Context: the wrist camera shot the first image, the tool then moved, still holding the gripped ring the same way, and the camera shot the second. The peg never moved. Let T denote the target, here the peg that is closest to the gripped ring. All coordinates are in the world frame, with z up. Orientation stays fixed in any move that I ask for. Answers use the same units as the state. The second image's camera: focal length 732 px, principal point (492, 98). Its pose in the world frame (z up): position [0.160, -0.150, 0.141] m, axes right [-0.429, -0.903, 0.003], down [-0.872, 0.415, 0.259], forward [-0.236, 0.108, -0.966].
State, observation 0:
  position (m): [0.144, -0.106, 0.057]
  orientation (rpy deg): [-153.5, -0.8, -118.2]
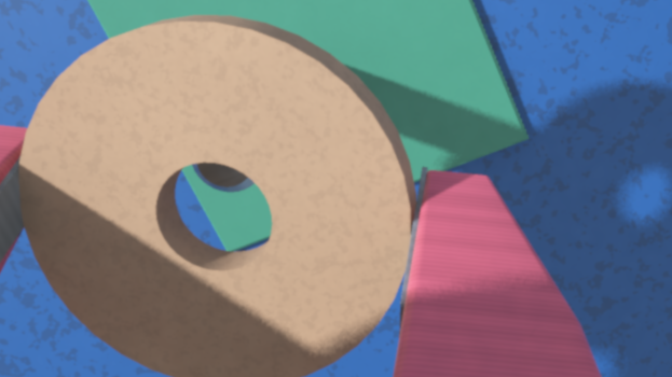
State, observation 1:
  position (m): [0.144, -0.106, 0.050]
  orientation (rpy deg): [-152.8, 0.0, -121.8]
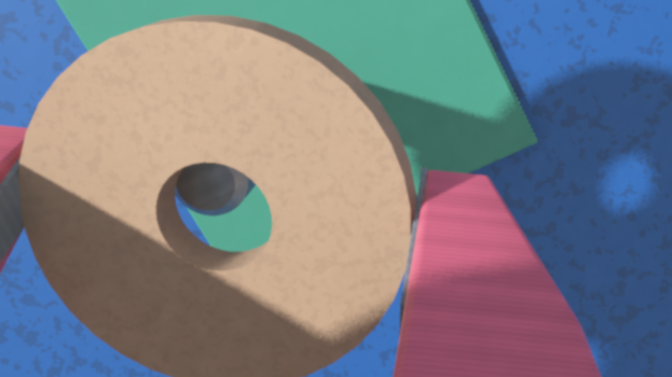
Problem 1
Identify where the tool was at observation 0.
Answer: [0.144, -0.106, 0.057]
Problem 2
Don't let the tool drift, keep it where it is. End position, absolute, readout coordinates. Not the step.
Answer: [0.144, -0.106, 0.050]
